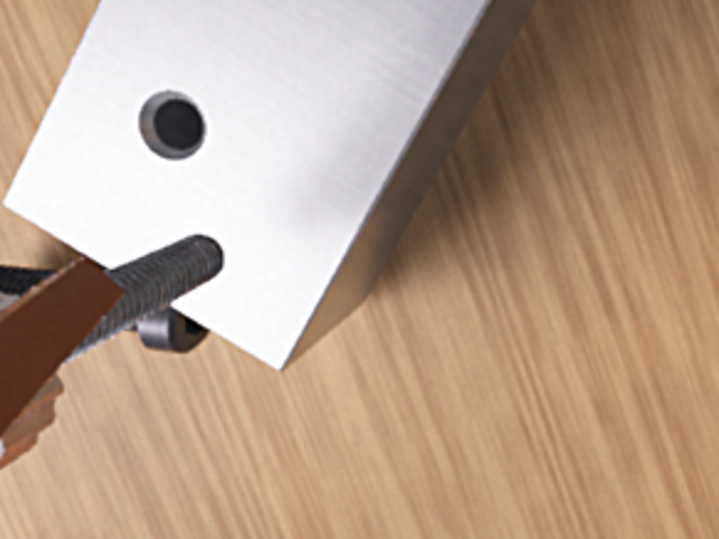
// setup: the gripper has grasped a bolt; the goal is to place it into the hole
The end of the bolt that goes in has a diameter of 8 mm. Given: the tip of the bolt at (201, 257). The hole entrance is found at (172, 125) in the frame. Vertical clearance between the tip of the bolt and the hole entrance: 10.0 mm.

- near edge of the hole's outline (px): (195, 117)
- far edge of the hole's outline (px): (148, 134)
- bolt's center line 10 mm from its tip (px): (163, 276)
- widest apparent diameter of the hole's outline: 55 px
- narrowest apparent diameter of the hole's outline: 49 px
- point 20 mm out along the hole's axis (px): (75, 146)
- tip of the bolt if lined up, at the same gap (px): (127, 135)

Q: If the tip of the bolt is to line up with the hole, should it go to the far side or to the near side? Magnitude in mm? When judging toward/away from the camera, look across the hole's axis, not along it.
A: 3.4 mm to the far side

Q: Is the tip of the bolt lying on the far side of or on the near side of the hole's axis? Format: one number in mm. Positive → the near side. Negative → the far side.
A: 3.4

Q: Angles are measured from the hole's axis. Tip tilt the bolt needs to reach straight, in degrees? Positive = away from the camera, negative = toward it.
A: -7°

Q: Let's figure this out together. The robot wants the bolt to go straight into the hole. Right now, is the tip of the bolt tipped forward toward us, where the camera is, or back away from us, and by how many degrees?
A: Back away from us, 7 degrees.
